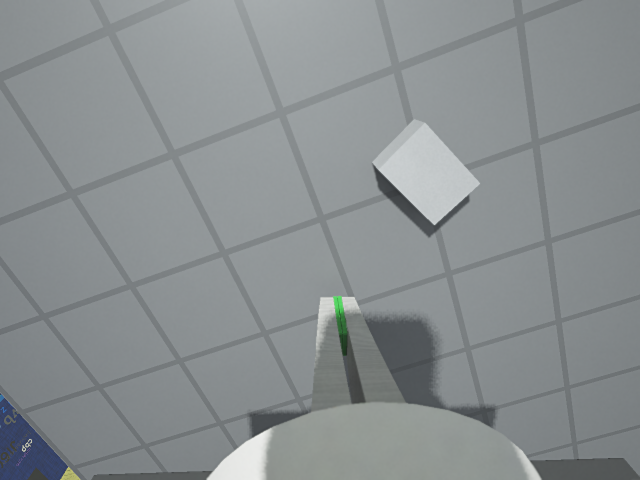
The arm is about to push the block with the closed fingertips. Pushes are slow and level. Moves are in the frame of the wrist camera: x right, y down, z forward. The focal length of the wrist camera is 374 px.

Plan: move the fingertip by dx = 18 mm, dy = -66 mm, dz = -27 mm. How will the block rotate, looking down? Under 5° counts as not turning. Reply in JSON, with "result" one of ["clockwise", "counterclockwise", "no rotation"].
{"result": "clockwise"}

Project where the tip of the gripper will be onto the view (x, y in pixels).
(389, 138)

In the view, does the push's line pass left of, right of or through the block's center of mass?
Left of it
